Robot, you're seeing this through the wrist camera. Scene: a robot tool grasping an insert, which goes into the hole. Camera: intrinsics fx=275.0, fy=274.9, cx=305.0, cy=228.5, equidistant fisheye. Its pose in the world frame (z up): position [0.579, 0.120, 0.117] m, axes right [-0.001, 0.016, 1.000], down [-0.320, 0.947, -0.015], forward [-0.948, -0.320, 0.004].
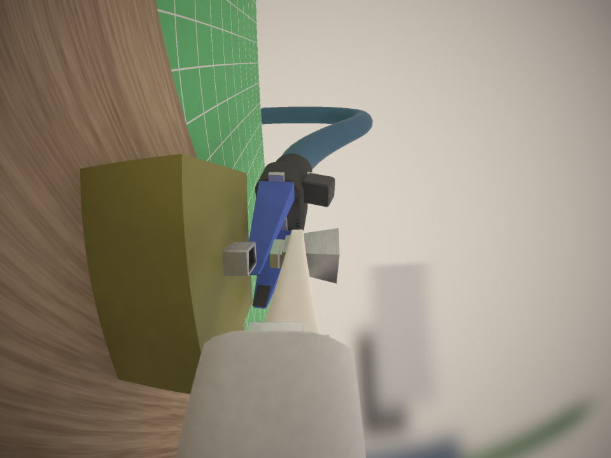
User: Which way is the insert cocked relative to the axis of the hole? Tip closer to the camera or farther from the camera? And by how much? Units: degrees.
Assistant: Farther, 3.4°
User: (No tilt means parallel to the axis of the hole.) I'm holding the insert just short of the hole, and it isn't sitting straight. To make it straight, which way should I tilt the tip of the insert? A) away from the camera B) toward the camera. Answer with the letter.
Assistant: B
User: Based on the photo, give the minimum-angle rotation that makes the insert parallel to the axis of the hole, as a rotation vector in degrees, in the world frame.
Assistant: [5, -2, 0]
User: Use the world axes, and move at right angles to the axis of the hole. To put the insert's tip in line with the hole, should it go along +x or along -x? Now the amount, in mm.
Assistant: Hard to tell from this view: probably between 10.0 mm -x and 0.0 mm. A closer look or another angle would help.
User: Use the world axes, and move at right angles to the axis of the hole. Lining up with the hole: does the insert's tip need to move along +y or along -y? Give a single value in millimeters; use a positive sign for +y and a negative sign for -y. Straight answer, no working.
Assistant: 2.6
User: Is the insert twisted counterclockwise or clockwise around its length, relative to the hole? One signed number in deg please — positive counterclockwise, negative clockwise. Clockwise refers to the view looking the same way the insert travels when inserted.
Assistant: 24.9
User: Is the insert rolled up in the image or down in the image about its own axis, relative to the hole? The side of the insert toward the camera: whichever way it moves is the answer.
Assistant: Down
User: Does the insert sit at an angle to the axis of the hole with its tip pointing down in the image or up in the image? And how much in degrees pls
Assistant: Up, 3.9°
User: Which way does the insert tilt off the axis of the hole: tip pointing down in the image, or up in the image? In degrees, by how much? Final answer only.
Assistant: Up, 3.9°
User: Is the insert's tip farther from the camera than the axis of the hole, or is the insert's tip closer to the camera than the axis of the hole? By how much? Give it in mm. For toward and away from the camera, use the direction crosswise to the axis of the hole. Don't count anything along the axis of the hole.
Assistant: Can't tell exactly from this view: probably between 12.0 mm closer and 4.0 mm farther. A closer look or another angle would help.
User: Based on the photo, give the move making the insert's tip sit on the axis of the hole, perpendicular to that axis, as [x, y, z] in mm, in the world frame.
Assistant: [-7.0, 2.6, 0.0]
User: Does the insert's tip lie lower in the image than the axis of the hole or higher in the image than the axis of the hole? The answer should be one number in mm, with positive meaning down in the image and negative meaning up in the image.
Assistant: -4.1
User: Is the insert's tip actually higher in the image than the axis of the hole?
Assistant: Yes
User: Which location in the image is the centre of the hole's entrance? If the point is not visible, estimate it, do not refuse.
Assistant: [252, 257]
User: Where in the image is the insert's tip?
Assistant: [272, 251]
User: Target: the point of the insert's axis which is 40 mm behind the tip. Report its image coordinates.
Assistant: [333, 255]
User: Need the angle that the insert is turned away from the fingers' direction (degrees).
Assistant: 85.5°
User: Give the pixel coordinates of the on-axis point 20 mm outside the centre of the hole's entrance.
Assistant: [281, 257]
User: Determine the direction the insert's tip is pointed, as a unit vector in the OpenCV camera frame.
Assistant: [-1.00, -0.05, 0.06]
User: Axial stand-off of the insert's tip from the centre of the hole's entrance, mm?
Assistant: 14.8 mm
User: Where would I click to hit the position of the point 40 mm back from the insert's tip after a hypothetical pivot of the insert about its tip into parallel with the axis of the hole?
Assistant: [333, 250]
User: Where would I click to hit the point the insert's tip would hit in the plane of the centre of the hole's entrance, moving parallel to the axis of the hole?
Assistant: [250, 251]
